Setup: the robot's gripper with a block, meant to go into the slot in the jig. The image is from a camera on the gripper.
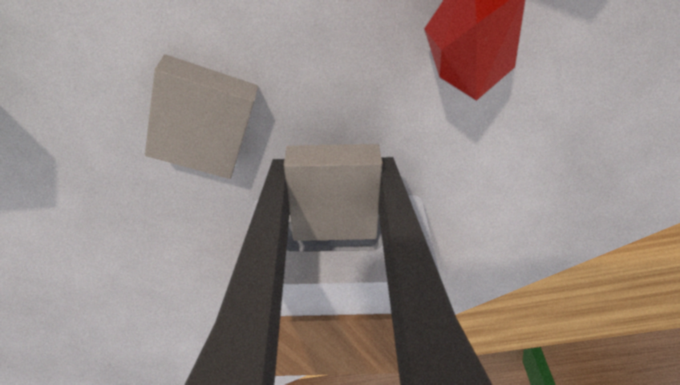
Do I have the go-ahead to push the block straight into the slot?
Yes. It's lined up and straight, so slide it straight in.
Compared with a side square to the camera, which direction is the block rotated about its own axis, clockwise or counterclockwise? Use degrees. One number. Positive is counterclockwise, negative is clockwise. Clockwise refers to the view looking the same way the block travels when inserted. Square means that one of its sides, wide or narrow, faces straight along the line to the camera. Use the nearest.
0
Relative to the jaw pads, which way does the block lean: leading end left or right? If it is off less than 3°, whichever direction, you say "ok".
ok
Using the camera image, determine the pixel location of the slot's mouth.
(331, 231)
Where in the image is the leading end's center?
(334, 229)
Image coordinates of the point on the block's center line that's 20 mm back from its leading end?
(333, 186)
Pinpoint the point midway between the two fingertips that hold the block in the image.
(333, 173)
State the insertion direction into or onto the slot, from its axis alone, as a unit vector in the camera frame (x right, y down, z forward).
[0.00, 0.74, 0.67]
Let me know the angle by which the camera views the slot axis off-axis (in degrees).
42
